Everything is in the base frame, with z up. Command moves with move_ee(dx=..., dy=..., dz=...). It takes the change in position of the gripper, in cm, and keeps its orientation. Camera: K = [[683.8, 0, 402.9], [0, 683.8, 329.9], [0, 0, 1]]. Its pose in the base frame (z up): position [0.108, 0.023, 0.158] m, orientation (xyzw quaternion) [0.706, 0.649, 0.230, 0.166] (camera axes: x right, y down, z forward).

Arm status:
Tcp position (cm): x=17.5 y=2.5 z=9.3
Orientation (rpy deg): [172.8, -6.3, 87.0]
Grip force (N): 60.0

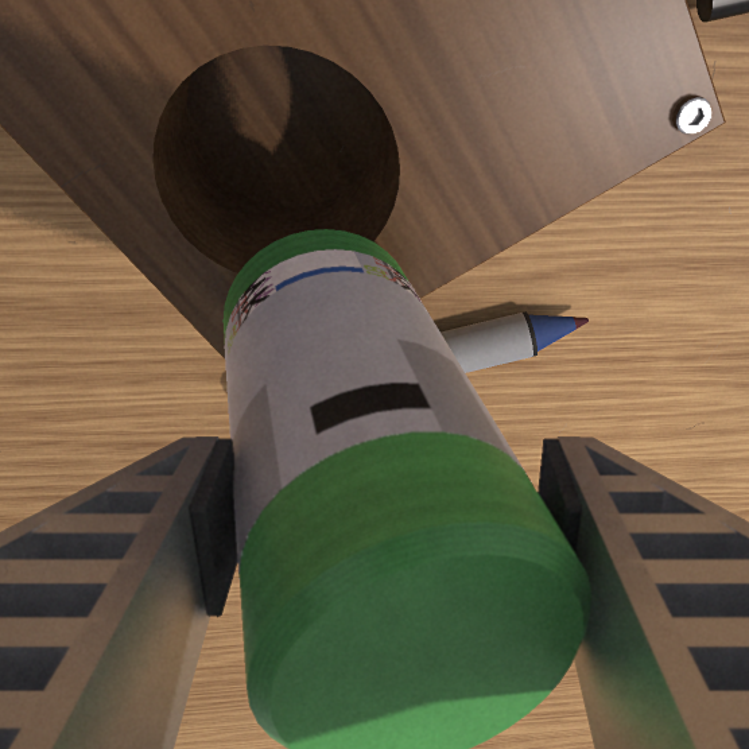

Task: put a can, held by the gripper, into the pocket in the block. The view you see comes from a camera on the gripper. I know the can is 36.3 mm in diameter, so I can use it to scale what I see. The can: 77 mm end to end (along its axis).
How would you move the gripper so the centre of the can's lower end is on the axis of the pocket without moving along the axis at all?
move_ee(dx=-2.7, dy=-0.4, dz=0.0)
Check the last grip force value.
60.0 N
